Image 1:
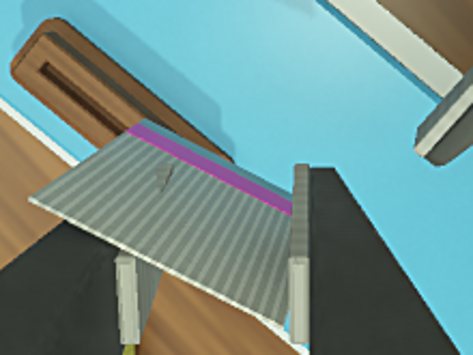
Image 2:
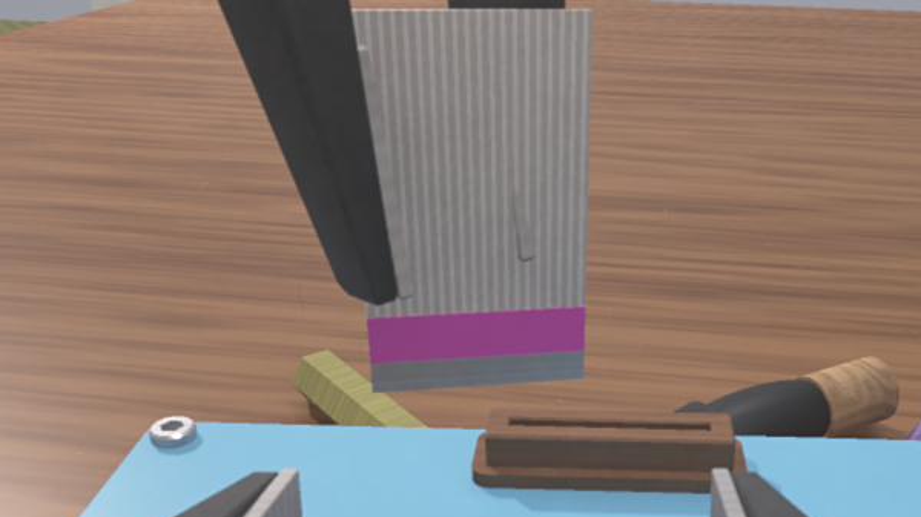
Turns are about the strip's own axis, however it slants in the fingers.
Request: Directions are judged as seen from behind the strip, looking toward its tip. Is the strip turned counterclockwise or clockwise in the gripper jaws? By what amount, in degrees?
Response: clockwise, 27°
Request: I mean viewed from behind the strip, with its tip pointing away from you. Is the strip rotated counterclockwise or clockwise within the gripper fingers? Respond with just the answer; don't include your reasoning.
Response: clockwise
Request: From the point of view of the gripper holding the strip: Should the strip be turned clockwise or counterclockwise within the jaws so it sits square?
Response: counterclockwise
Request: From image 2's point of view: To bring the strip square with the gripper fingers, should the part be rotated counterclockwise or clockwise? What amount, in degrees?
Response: counterclockwise, 27°
